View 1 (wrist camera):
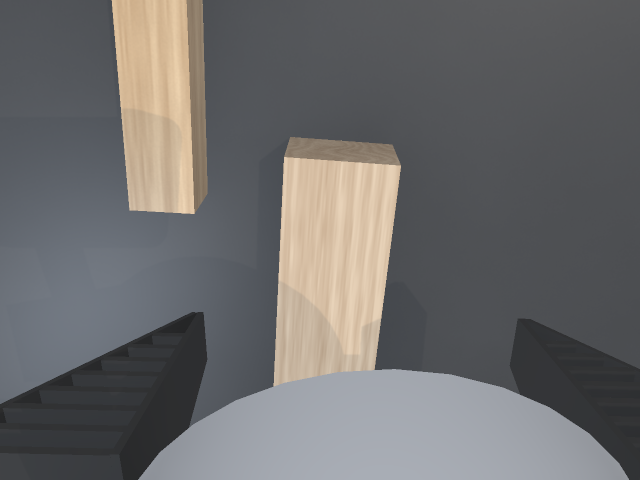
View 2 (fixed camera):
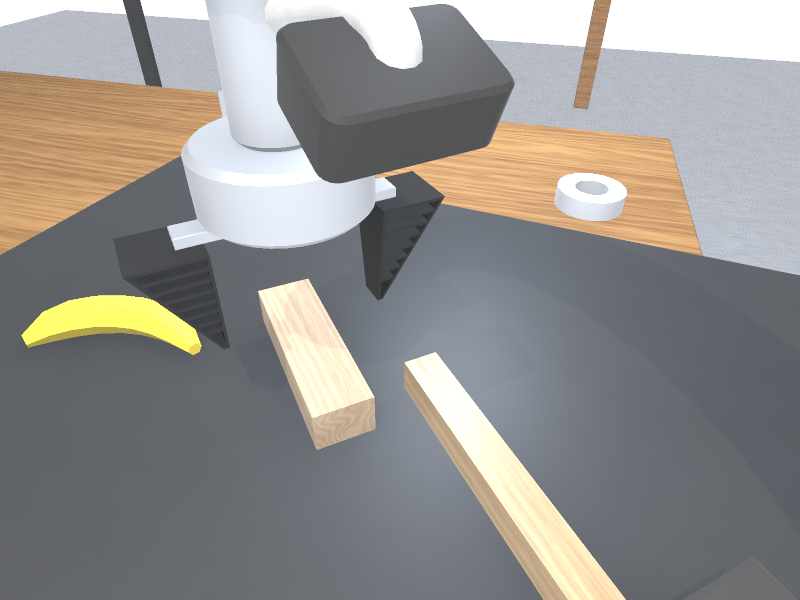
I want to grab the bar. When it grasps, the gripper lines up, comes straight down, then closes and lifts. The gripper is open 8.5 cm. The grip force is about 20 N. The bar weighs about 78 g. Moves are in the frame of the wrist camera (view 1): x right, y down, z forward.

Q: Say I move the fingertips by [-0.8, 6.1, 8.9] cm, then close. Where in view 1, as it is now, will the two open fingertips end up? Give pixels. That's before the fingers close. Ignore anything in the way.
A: [229, 442] and [425, 446]

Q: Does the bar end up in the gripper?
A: Yes
